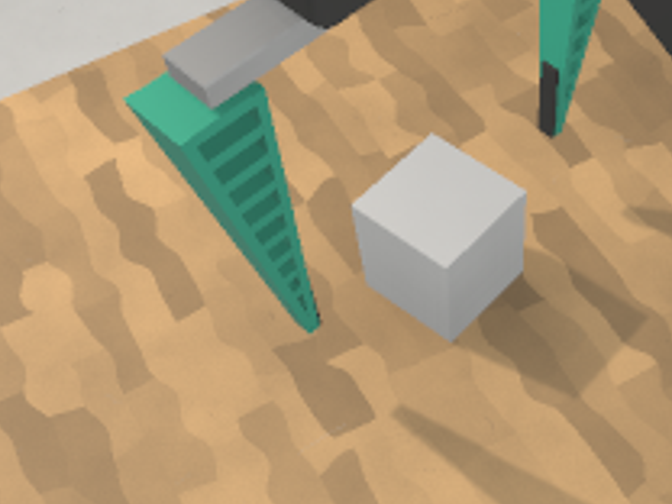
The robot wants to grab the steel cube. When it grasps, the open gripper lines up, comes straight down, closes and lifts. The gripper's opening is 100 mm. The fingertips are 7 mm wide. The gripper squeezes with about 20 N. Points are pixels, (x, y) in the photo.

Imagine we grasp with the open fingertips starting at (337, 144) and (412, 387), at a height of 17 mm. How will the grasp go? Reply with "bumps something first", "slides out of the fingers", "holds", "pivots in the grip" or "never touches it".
slides out of the fingers
